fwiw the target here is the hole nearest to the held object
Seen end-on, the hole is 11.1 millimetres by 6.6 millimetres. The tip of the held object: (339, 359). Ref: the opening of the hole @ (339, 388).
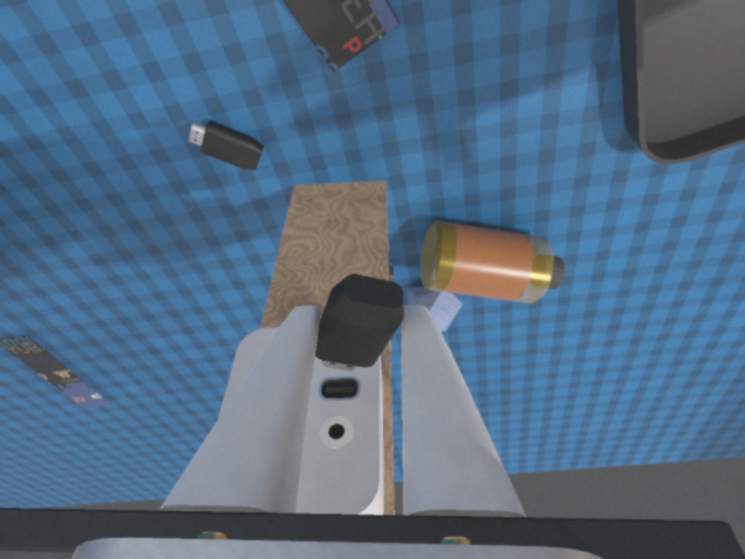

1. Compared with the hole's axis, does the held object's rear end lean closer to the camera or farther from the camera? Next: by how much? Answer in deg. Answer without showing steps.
Closer, 13°
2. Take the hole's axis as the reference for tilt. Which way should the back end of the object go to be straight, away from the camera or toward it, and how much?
Away from the camera, 13 degrees.
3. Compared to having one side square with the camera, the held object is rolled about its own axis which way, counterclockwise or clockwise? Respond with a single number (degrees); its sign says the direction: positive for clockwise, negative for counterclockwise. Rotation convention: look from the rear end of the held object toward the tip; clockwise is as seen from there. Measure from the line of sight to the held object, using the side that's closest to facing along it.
-19
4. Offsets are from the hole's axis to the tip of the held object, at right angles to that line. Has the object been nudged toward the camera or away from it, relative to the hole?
Away from it
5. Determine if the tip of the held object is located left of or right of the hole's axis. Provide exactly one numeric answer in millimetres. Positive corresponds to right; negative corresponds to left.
2
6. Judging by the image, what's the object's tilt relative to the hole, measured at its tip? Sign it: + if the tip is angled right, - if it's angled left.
-17°
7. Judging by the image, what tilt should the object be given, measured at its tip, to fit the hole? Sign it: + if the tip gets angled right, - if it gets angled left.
17°
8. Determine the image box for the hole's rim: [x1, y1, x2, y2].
[321, 378, 358, 398]
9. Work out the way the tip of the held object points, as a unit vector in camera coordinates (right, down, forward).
[-0.28, 0.58, 0.77]
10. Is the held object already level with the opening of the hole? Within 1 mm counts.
No
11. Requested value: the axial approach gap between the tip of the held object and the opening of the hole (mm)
13 mm
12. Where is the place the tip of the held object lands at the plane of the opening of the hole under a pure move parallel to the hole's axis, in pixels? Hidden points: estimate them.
(344, 383)
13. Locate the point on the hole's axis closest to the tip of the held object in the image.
(334, 364)
